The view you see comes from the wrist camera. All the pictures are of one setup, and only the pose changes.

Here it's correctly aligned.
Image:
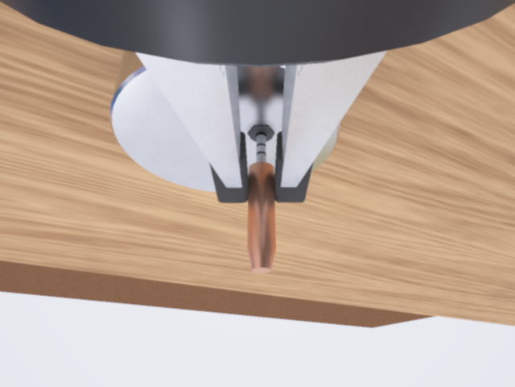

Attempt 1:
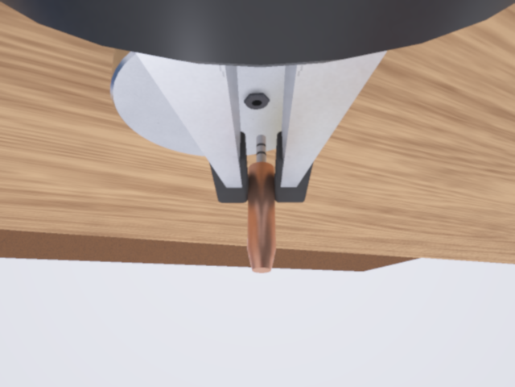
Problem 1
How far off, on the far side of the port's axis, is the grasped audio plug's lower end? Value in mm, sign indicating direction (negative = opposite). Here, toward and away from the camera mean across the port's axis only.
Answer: -1.5
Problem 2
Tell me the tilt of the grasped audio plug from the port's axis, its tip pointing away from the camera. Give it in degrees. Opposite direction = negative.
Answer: 7.3
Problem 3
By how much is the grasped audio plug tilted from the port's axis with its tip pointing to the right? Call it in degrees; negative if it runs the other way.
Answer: 2.9
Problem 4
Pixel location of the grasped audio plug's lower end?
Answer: (261, 136)
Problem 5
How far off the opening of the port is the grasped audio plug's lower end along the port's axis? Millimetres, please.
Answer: 15.7 mm

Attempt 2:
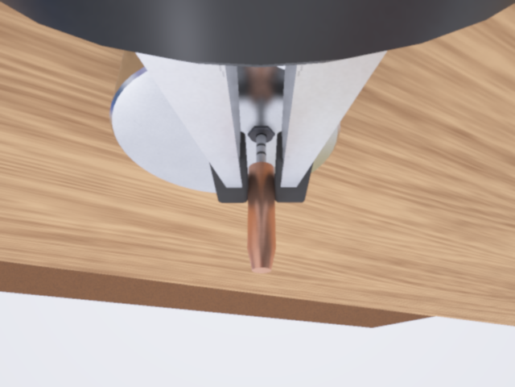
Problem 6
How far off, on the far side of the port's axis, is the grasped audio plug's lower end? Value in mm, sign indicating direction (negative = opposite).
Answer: -0.1
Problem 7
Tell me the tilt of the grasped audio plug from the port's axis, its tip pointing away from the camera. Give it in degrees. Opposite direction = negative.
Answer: 0.0
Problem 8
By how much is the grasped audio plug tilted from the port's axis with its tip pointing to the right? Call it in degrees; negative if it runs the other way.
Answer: 0.0
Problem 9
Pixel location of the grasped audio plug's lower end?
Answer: (261, 136)
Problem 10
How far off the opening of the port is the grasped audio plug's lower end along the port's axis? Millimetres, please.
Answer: 0.2 mm

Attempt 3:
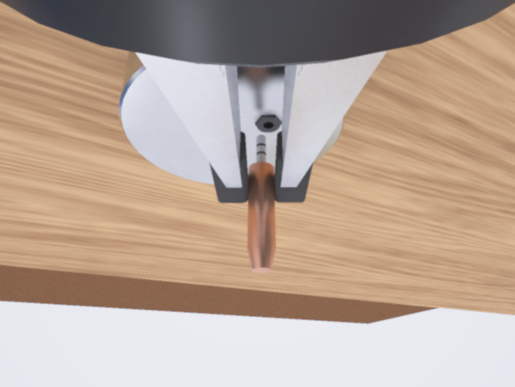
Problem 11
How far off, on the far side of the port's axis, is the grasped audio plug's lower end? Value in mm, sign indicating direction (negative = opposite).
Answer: -0.3
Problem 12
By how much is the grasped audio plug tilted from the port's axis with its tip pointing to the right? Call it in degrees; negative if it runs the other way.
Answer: 2.0
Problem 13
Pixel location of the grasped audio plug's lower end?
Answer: (261, 136)
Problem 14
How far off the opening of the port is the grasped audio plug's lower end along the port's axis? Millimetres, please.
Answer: 5.2 mm

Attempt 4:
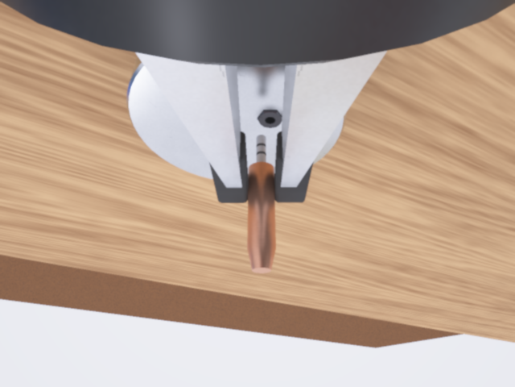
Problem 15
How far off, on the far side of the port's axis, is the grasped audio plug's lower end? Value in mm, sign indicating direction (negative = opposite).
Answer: -1.7
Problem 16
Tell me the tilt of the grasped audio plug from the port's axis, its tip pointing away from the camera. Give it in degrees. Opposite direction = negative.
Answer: -2.4
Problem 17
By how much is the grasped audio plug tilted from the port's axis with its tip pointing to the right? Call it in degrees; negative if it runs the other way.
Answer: -1.6
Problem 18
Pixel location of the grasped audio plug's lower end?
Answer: (261, 136)
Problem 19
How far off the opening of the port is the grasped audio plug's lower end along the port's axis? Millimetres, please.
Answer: 9.4 mm

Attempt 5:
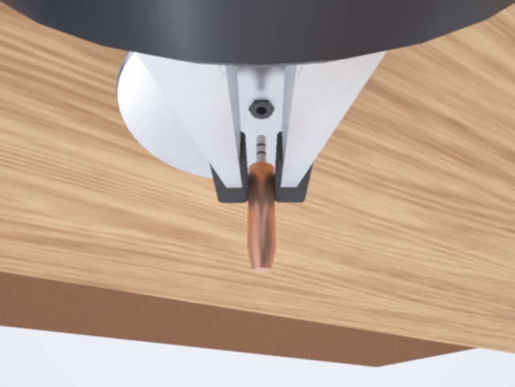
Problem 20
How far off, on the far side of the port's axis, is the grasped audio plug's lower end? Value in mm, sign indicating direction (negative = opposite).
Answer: 1.7
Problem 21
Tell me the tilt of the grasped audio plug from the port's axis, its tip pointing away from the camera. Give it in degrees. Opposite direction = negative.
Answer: -5.3
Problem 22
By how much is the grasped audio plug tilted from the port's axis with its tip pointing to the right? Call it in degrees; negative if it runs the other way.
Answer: -0.3
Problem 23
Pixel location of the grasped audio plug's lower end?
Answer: (261, 136)
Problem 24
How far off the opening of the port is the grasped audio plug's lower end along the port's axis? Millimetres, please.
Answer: 11.5 mm

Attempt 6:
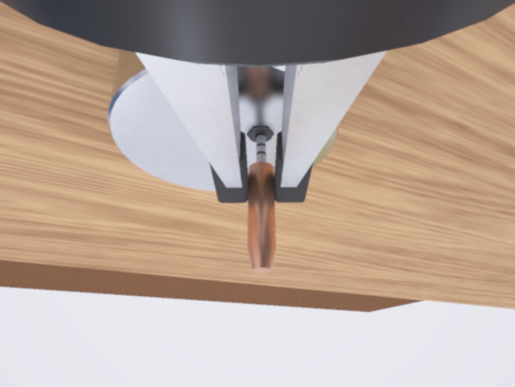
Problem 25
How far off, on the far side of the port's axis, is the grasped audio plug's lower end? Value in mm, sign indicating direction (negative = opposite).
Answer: 0.0
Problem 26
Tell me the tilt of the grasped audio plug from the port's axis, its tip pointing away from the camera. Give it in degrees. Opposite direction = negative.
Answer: 1.8
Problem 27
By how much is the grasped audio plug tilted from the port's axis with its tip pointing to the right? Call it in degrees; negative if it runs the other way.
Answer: 1.5
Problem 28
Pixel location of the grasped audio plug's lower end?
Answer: (261, 136)
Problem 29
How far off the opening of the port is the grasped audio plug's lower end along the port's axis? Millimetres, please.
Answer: 0.2 mm

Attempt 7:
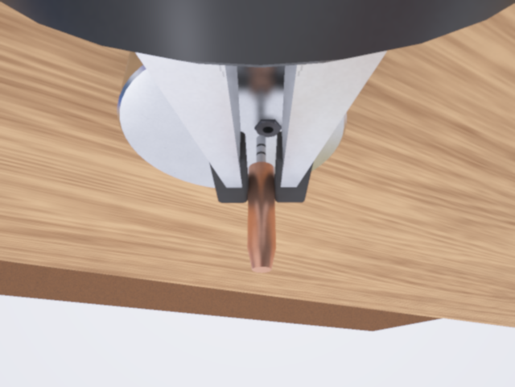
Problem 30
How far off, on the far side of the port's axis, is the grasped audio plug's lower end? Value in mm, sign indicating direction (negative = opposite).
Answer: 1.0
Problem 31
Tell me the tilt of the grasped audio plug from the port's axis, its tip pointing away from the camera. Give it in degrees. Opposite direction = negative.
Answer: 0.6
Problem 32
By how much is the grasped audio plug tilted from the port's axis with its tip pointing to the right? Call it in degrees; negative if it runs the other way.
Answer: -0.1
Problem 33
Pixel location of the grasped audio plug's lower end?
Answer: (261, 137)
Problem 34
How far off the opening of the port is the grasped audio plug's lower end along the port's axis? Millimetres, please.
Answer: 2.5 mm
